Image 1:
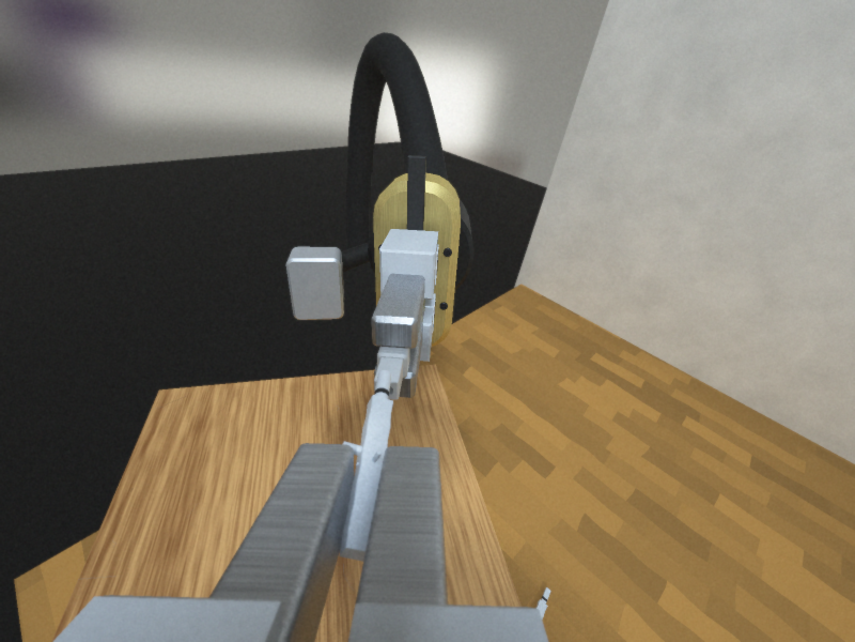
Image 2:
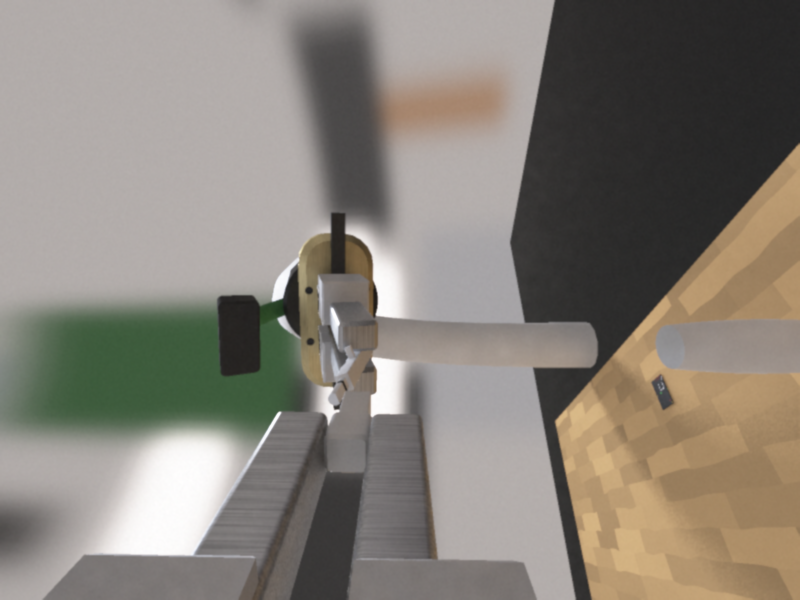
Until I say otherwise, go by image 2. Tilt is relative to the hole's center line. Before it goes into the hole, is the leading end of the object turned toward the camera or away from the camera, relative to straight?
toward

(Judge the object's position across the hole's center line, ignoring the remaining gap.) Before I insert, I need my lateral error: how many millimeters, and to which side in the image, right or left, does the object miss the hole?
7.7 mm, left

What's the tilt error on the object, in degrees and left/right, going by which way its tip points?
7° left
